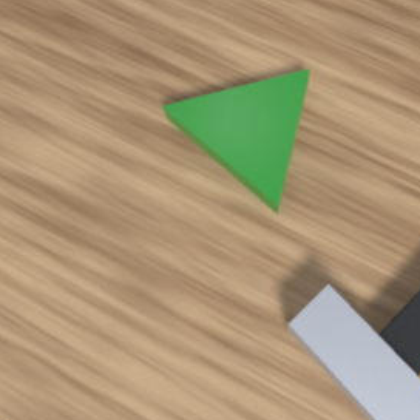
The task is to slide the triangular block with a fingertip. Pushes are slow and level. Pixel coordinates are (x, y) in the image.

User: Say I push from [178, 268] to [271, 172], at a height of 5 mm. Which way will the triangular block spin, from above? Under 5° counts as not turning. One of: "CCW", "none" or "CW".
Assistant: CCW
